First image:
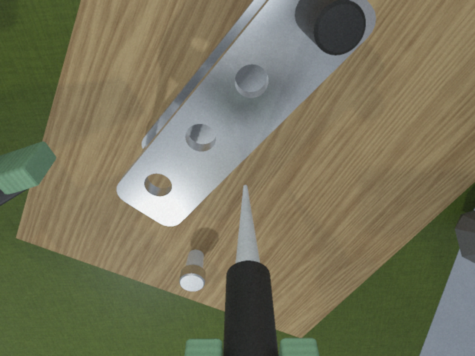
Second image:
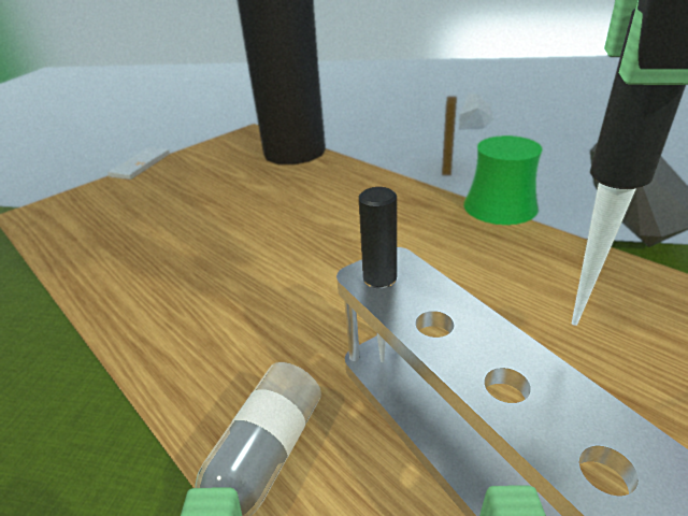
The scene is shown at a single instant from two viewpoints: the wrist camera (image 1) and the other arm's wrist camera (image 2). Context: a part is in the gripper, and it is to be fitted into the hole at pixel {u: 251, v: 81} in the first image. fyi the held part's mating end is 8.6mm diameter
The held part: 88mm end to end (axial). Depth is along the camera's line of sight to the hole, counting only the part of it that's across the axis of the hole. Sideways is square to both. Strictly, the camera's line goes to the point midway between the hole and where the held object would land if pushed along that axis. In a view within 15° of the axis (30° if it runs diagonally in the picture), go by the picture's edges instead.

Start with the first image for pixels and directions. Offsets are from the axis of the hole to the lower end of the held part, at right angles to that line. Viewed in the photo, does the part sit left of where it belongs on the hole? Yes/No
Yes

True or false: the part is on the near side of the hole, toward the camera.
False

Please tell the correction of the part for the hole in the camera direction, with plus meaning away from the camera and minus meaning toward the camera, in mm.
-42.9 mm
